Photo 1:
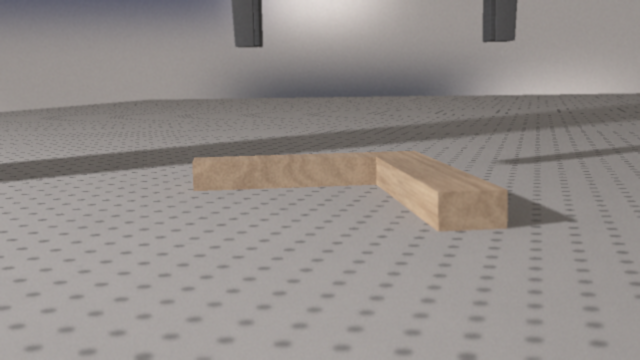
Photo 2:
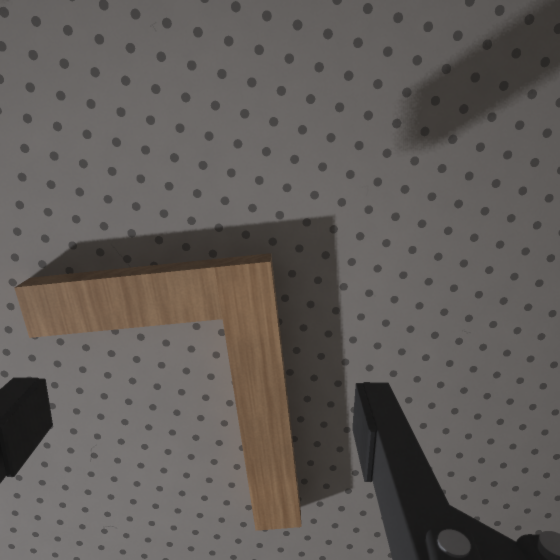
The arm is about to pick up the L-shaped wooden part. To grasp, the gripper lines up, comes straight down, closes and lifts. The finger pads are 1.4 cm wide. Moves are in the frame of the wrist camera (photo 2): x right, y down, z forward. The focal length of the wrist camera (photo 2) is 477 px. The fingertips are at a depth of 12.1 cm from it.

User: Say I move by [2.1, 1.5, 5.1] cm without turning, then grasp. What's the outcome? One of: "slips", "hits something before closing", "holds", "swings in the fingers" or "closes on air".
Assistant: holds

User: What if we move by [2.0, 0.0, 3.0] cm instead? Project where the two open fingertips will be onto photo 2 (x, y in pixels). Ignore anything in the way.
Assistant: [159, 377] and [402, 380]

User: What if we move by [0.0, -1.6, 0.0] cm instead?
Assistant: [50, 338] and [353, 342]
